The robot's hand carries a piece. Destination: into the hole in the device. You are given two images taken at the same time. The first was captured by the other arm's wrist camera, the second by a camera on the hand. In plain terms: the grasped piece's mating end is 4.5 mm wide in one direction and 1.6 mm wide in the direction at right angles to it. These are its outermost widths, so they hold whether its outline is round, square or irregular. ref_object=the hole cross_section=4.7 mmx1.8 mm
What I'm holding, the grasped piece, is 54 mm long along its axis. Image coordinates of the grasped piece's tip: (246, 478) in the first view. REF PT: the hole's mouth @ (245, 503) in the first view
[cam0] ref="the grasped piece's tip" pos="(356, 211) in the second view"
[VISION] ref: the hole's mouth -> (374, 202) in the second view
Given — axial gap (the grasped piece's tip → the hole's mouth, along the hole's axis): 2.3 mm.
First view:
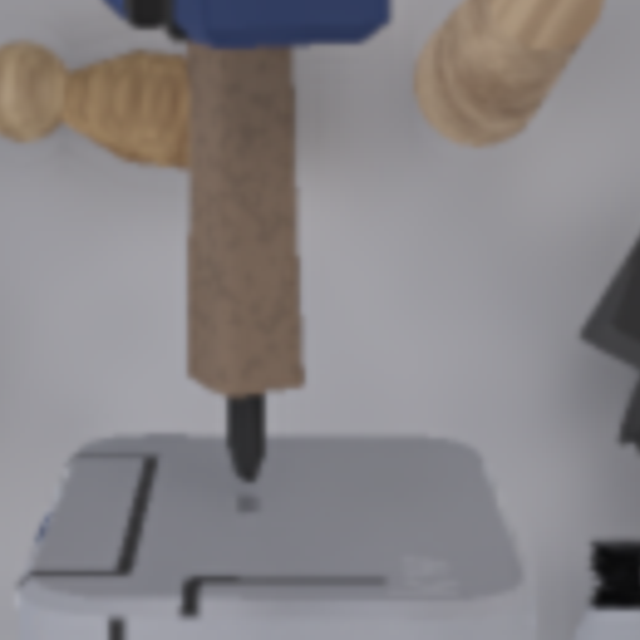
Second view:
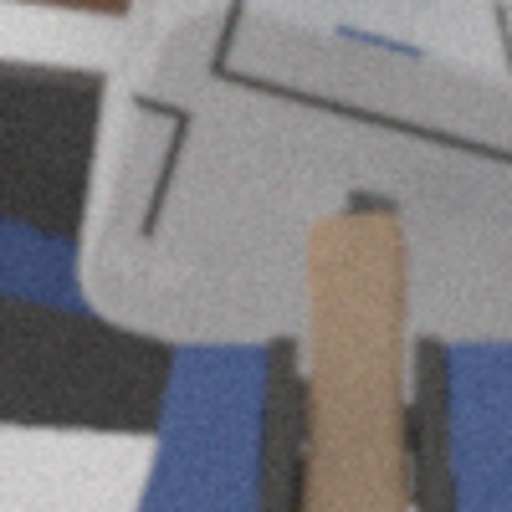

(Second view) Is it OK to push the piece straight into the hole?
No. Roll the piece 24° clockwise, as seen from its rear end. Shift the piece 1.5 mm right and 0.6 mm away from the camera. Then slide it straight in.
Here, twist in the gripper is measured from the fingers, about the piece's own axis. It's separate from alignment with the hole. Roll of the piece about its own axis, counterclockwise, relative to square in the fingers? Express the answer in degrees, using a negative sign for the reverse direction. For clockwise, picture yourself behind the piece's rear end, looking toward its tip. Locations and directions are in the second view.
5
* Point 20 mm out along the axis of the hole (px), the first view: (246, 219)
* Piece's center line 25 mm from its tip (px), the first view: (241, 113)
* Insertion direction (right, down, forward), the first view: [0.00, 0.96, 0.29]
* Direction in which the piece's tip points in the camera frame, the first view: [0.01, 0.94, 0.33]
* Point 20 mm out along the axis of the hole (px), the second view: (386, 329)
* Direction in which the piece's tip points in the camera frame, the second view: [0.02, -0.45, 0.89]
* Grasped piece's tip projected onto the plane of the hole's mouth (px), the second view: (355, 198)
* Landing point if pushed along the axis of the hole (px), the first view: (246, 510)
